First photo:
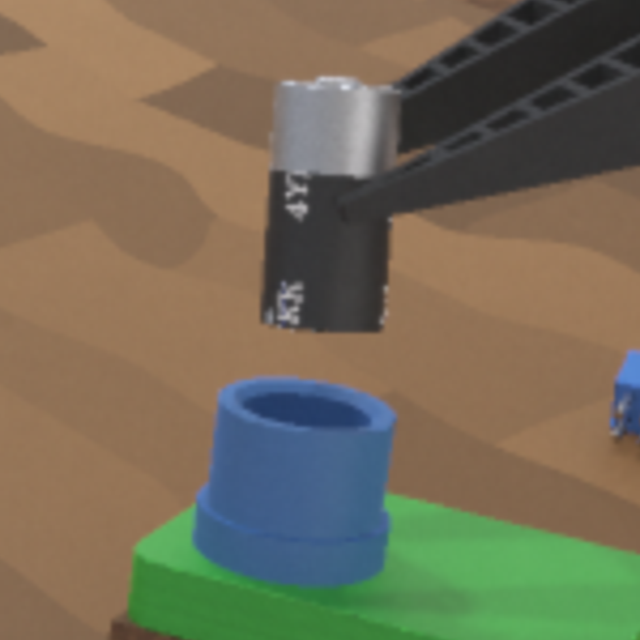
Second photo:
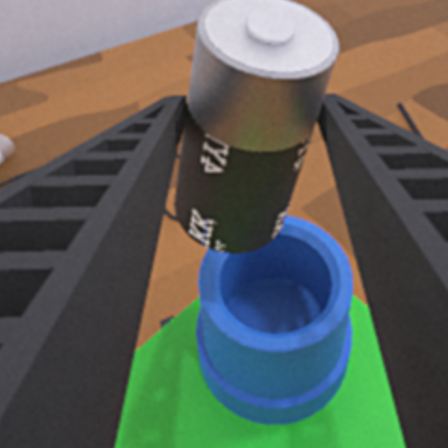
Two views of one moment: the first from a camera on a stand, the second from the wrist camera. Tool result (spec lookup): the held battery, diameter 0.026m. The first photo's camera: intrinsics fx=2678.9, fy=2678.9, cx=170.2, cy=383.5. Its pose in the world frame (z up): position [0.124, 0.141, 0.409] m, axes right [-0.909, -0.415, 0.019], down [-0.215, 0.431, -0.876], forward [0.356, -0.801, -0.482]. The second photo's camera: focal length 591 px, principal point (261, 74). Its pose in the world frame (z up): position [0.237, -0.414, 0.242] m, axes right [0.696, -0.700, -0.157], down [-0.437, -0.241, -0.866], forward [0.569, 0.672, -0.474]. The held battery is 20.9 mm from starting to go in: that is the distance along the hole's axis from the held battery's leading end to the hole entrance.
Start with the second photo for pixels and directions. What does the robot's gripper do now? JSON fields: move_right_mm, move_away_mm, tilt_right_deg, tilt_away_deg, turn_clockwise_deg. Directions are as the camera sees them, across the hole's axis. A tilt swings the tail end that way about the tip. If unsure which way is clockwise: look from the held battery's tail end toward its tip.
{"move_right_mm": 10.8, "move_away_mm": -4.5, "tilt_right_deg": -10, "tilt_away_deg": 1, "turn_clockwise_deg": 0}
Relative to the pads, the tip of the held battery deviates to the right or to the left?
Left
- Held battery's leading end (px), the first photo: (321, 326)
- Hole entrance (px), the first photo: (307, 404)
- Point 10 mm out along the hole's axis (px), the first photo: (313, 360)
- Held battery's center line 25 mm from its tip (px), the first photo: (330, 206)
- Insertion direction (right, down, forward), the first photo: [-0.11, 0.95, 0.29]
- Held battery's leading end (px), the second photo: (229, 206)
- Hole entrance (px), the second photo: (275, 275)
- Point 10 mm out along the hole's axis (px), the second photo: (276, 250)
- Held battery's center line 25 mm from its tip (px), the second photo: (247, 129)
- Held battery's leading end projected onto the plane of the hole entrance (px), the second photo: (232, 260)
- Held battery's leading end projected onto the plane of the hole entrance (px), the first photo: (309, 421)
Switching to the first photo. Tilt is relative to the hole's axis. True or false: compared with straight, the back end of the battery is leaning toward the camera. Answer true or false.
false
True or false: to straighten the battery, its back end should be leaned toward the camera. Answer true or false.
true
